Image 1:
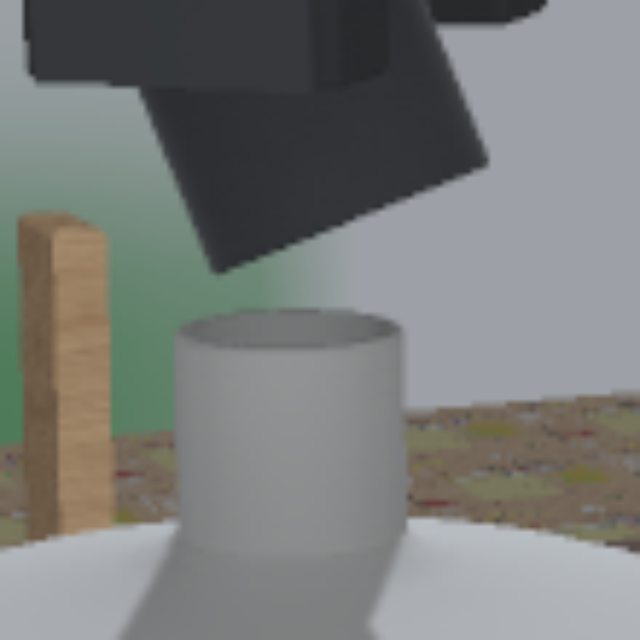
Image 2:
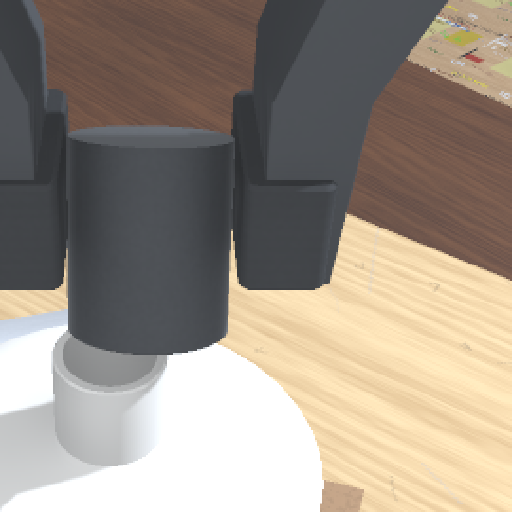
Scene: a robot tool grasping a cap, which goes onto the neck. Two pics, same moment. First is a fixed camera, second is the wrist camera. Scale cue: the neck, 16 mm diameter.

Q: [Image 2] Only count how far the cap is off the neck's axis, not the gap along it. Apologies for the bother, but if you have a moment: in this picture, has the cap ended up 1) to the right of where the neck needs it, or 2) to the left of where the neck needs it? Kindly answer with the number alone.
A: 1
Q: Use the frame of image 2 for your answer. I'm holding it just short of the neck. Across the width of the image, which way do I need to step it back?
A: To the left.
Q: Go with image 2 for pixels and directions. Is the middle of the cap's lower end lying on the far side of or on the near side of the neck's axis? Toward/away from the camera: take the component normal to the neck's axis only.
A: Near side
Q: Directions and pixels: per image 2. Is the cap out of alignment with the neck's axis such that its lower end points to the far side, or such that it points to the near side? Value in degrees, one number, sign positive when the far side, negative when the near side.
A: -23
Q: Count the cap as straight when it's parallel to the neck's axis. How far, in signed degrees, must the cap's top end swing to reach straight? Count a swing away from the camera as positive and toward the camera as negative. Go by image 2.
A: -23°
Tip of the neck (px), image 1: (288, 328)
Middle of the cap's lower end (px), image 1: (352, 221)
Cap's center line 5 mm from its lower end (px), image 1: (325, 154)
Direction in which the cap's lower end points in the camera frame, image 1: [0.37, 0.93, 0.00]
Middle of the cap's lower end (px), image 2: (147, 329)
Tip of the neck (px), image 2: (109, 353)
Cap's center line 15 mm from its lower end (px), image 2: (150, 217)
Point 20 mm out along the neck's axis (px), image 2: (110, 235)
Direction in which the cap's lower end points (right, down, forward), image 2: [-0.03, 0.95, 0.30]
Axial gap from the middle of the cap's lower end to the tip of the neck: 6.9 mm
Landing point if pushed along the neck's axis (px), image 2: (146, 368)
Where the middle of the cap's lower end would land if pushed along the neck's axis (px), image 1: (353, 318)
